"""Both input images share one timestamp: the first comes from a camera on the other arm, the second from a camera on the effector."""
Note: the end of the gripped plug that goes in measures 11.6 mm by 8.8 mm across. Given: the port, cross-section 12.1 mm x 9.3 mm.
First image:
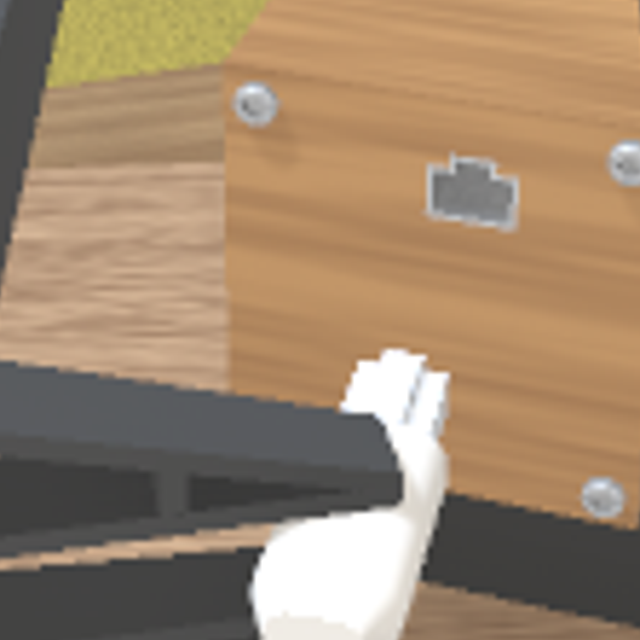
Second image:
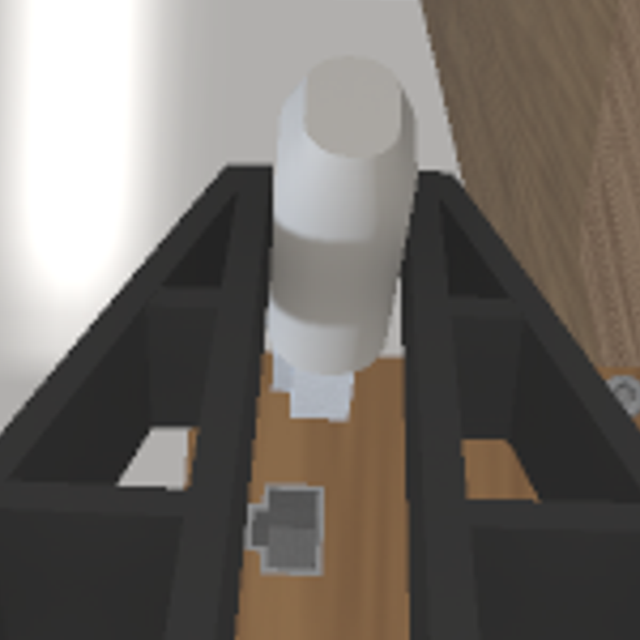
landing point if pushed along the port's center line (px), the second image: [310, 517]
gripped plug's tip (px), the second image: [319, 375]

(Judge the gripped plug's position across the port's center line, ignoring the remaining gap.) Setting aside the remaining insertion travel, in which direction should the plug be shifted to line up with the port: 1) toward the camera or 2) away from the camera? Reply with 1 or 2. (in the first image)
1

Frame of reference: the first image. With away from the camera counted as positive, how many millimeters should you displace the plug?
-1.7 mm
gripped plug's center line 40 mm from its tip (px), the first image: [330, 594]
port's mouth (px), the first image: [471, 197]
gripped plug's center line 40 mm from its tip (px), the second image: [345, 161]

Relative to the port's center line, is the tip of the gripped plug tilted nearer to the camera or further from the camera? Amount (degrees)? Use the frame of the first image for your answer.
nearer, 1°
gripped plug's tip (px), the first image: [404, 386]
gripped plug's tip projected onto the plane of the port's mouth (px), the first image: [484, 214]
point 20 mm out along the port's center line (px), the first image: [437, 268]

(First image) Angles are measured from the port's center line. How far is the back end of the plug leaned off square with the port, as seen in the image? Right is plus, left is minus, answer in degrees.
4°

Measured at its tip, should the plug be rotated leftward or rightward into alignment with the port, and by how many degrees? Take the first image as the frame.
Rightward, 4°
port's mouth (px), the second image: [292, 529]
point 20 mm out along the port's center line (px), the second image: [294, 474]

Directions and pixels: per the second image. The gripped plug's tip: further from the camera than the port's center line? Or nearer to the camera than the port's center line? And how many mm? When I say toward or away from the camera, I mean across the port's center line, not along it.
further, 2.0 mm
